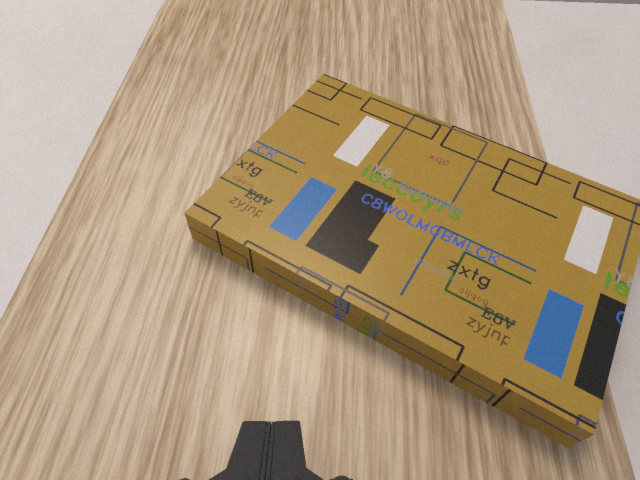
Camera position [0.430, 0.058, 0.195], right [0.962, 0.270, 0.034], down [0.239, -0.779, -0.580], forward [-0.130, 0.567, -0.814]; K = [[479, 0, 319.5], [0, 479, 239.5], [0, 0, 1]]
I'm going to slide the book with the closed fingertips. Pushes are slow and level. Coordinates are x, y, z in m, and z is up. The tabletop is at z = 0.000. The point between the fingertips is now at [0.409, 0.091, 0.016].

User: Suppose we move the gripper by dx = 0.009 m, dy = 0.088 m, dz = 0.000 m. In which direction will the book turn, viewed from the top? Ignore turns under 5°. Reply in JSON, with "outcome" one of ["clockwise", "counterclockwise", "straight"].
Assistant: {"outcome": "clockwise"}

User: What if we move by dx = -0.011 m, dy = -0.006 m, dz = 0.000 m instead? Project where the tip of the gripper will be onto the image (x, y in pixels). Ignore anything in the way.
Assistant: [237, 457]

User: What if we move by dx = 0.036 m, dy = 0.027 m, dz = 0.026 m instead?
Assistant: [397, 379]

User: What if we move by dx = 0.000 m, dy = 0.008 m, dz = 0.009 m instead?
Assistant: [277, 421]
